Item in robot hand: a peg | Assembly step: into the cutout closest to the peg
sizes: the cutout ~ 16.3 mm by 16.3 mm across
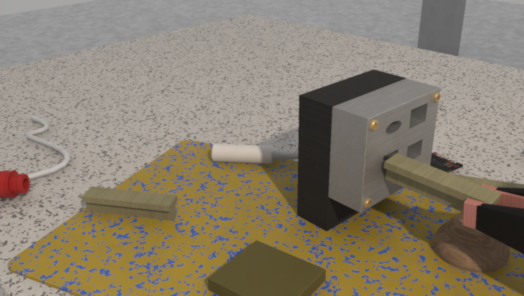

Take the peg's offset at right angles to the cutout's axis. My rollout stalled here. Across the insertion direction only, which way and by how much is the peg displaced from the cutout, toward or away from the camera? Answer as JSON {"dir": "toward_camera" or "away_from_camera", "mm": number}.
{"dir": "toward_camera", "mm": 2.5}
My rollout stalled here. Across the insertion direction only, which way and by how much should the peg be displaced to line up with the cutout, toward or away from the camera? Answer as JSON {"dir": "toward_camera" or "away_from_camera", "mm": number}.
{"dir": "away_from_camera", "mm": 2.5}
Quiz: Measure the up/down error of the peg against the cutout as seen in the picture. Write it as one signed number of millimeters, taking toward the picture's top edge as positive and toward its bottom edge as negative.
-2.4 mm
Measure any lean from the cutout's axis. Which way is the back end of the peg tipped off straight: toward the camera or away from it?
The back end is tipped away from the camera.
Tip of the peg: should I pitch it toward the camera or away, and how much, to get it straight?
Away, 7°
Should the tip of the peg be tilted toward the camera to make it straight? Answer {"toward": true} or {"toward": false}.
{"toward": false}
